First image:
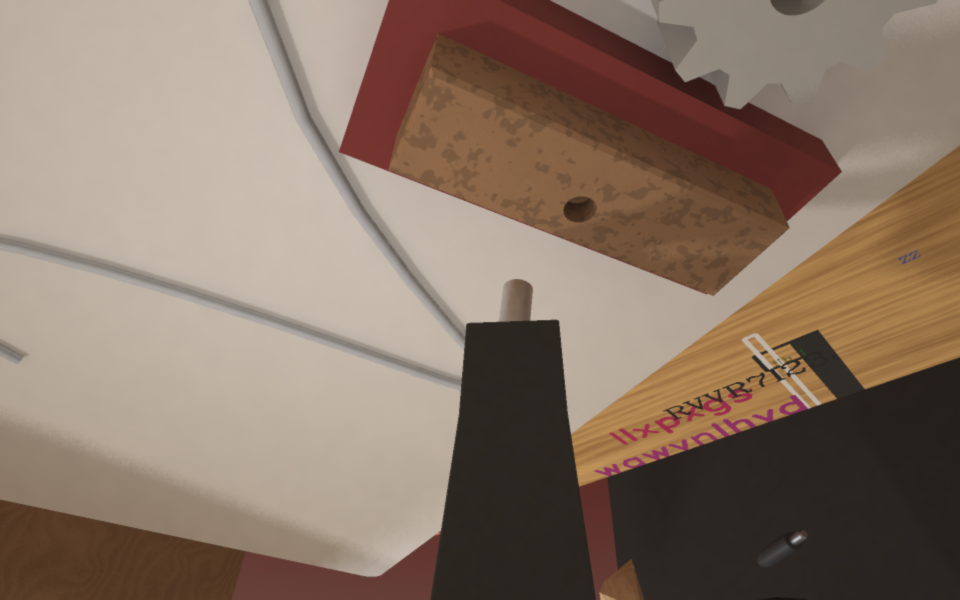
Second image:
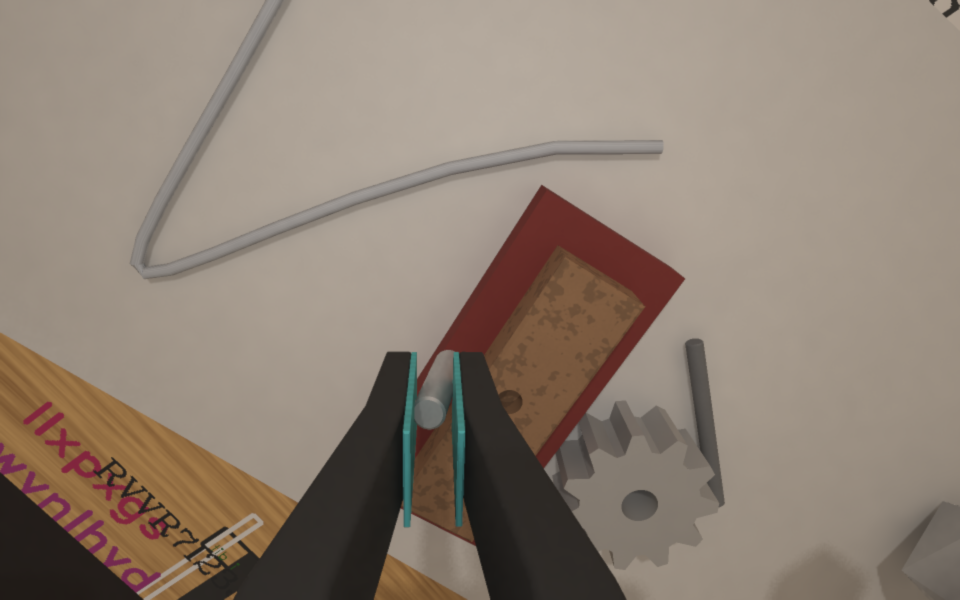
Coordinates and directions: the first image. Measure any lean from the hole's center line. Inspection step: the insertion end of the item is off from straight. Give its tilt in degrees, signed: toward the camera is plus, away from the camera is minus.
5°

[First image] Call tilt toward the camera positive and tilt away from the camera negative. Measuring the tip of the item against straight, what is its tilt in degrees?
+5°

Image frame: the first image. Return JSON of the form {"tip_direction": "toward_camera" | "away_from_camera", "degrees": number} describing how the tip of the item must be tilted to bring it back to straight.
{"tip_direction": "away_from_camera", "degrees": 5}

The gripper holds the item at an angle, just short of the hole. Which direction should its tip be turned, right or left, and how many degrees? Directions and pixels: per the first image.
Left, 6 degrees

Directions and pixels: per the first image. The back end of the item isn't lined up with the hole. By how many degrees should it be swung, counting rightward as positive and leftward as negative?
+6°

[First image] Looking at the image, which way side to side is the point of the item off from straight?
Right

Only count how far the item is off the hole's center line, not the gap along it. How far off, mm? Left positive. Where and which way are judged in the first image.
16.0 mm

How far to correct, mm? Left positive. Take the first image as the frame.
-16.0 mm

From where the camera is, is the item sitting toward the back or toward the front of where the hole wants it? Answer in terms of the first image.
back
